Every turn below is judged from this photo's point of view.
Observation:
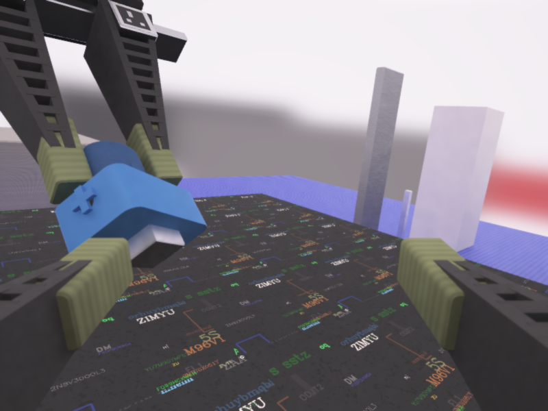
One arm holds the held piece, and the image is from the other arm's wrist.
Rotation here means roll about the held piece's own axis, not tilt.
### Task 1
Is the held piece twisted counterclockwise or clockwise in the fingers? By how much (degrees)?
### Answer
clockwise, 29°
